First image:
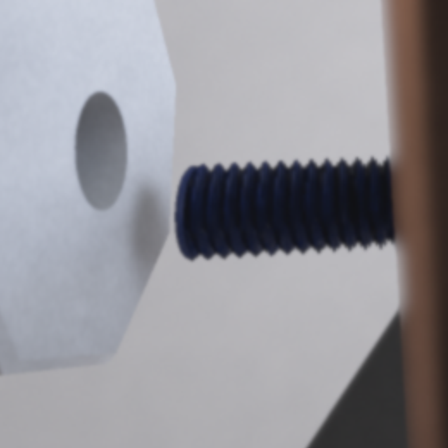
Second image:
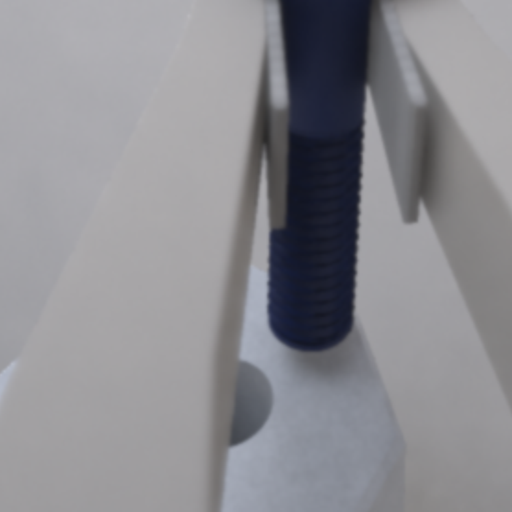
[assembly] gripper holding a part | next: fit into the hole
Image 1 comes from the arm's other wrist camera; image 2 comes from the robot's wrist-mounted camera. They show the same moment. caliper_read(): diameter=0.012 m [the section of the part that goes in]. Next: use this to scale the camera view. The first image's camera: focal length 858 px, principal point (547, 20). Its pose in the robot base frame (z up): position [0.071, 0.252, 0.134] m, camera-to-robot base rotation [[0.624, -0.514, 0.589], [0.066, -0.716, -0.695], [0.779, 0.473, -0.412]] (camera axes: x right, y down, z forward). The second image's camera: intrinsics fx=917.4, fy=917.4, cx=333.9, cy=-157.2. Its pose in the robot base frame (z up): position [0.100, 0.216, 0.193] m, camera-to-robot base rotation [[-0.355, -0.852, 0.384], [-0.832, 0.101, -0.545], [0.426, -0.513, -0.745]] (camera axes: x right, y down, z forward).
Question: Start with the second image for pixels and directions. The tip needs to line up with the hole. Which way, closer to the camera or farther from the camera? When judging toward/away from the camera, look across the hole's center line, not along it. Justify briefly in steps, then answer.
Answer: The second image: tip at (310, 319), hole at (221, 401)
The first image: tip at (189, 212), hole at (102, 150)
Let g be the gap along the axis, d the offset away from the second image's camera, and s the offset to the right in the second image
s ≈ 12.0 mm
In the second image it looks 8.0 mm out along the axis: 0.67 g + 0.74 d - 0.05 s = 8.0
In the first image it looks 9.4 mm out along the axis: 0.92 g + 0.36 d + 0.15 s = 9.4
Solving: g = 5.8 mm, d = 6.4 mm
Final answer: Closer
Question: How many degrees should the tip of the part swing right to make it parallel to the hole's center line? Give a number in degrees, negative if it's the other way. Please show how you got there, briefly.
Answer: Tip at (310, 319)
30 mm back along its center line: (318, 125)
If it were straight, that would be at (307, 126)
The difference has a component of 11.2 px right
At about 7.96 px/mm, that's 11.2 / 7.96 = 1.4 mm
Its tail end leans asin(1.4 / 30) = 3° that way, so its tip points left
Final answer: 3
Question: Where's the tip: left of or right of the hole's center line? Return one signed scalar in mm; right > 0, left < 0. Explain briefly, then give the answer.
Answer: Tip at (310, 319), hole at (221, 401)
Gap along the axis ≈ 5.6 mm
Pushed straight in, it lands at (310, 352)
Its miss has a component of 91.2 px right
Scale that way ≈ 7.57 px/mm
Offset = 91.2 / 7.57 = 12.0 mm
Final answer: 12.0
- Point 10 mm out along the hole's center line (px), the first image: (193, 142)
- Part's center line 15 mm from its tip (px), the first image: (311, 205)
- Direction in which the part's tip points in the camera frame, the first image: [-0.99, 0.03, -0.10]
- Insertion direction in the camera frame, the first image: [-0.99, 0.08, -0.08]
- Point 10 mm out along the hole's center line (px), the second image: (217, 339)
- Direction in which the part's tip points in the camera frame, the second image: [-0.04, 0.96, 0.28]
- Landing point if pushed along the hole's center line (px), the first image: (142, 216)
